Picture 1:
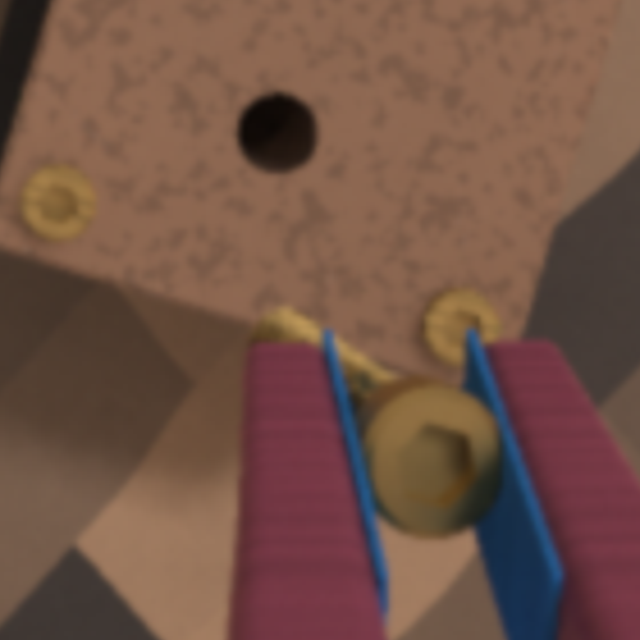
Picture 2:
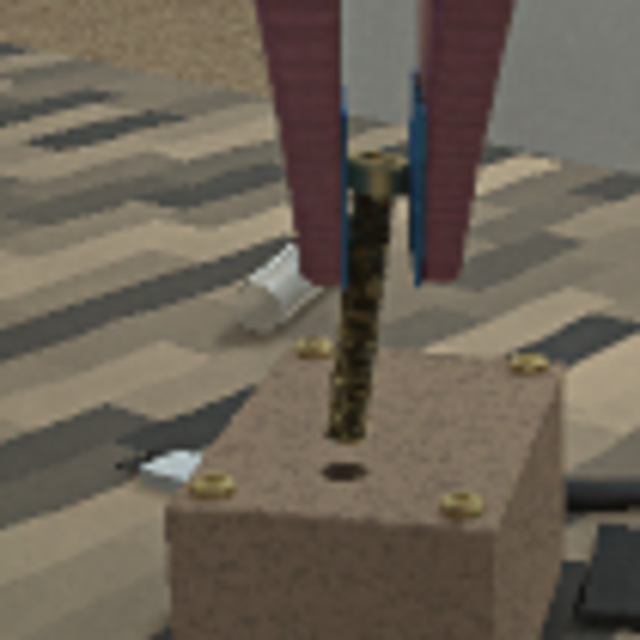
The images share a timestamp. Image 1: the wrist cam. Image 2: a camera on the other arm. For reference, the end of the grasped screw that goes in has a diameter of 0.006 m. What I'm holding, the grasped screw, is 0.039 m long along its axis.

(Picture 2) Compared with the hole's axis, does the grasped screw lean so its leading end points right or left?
left

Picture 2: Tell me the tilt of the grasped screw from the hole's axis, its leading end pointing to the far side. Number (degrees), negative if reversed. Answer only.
-1

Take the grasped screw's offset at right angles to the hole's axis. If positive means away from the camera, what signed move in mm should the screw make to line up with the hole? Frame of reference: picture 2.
+15.6 mm

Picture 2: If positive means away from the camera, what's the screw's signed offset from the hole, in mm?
-15.6 mm

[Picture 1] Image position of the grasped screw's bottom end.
(283, 345)

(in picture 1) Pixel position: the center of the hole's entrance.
(277, 133)

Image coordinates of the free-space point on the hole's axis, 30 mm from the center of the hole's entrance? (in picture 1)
(319, 176)

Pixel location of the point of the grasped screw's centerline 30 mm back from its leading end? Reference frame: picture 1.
(393, 431)

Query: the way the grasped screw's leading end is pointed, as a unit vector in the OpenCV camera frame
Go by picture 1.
[-0.13, 0.04, 0.99]

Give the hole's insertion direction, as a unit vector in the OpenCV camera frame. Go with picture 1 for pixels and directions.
[0.00, 0.03, 1.00]

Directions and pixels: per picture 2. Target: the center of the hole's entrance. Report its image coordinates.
(344, 472)

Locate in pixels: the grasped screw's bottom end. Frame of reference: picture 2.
(345, 437)

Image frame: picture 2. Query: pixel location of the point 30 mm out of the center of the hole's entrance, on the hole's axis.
(337, 274)

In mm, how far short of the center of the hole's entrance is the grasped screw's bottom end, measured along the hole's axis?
11.6 mm

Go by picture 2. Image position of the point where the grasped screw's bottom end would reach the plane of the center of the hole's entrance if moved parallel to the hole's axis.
(347, 514)

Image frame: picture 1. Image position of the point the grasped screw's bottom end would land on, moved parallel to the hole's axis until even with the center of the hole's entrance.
(269, 317)

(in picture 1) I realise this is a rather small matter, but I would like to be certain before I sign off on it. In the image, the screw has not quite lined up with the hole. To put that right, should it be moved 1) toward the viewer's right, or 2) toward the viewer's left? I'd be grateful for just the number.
1

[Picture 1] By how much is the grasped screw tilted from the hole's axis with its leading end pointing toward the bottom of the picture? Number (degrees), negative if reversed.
1
